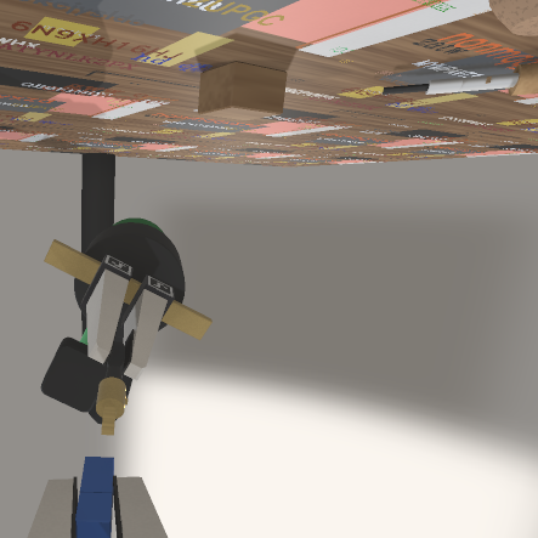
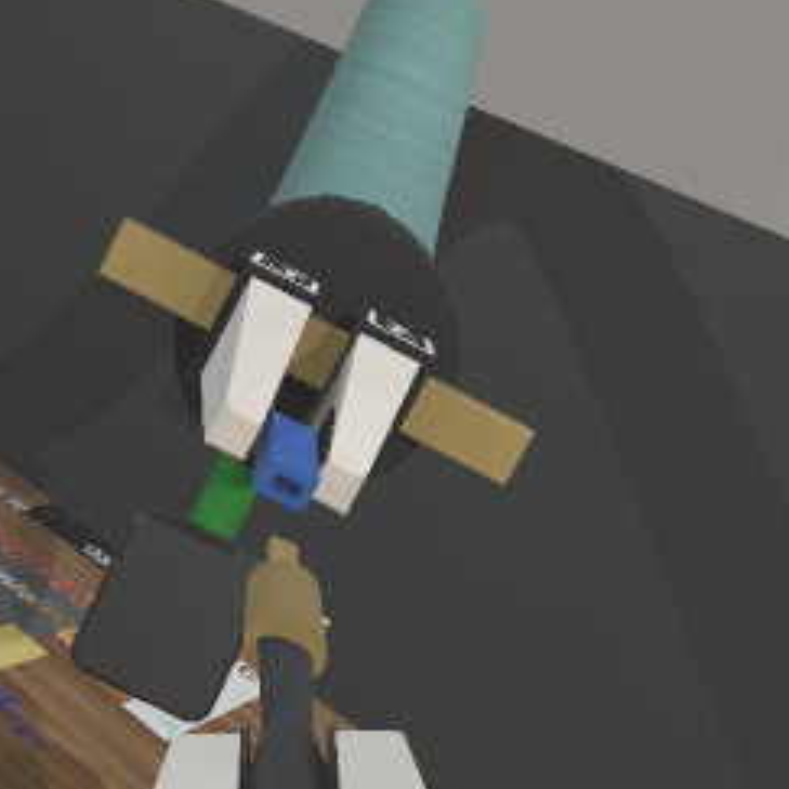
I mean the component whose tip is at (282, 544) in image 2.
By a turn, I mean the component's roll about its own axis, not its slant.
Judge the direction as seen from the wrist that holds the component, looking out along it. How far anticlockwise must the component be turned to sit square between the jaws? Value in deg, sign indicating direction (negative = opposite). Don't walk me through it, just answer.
24
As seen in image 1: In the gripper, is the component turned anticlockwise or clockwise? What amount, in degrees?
24° anticlockwise
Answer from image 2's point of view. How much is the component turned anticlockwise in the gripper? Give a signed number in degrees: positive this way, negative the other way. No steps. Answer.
-24
